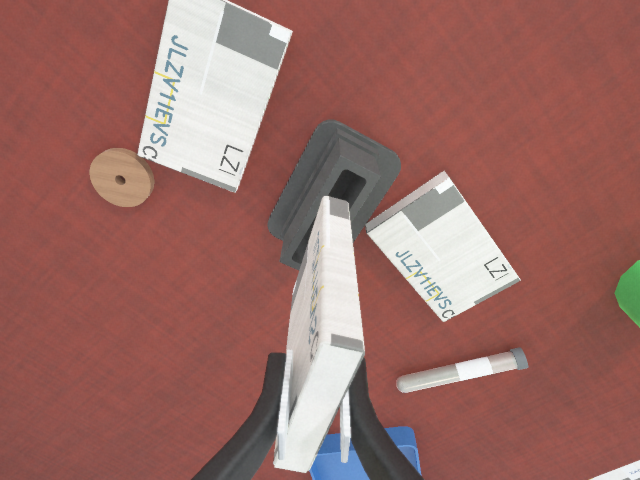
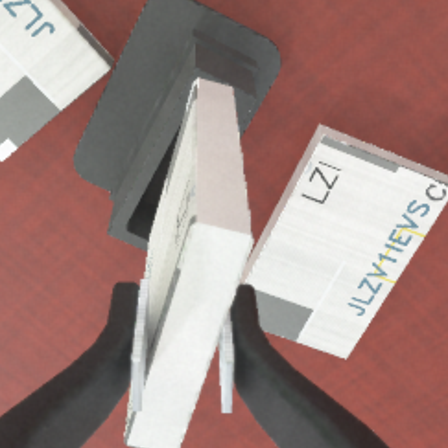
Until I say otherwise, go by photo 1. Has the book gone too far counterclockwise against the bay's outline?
Yes
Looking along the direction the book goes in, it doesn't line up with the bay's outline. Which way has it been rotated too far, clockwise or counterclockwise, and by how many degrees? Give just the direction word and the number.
counterclockwise 11.9
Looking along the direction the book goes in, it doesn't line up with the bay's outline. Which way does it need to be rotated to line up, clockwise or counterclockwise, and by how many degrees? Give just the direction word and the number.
clockwise 11.9
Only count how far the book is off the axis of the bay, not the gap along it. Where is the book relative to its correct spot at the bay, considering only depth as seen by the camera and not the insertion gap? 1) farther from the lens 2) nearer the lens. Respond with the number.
1
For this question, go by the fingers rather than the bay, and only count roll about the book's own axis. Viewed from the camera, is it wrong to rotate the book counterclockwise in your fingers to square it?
No
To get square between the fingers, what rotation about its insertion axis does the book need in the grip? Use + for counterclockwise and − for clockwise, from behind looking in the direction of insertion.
14.1°
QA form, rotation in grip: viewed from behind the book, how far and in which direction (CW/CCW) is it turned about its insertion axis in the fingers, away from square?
14.1° CW
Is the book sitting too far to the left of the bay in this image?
Yes
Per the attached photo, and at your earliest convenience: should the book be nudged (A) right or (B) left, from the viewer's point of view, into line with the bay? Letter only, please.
A
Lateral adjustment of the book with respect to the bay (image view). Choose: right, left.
Right
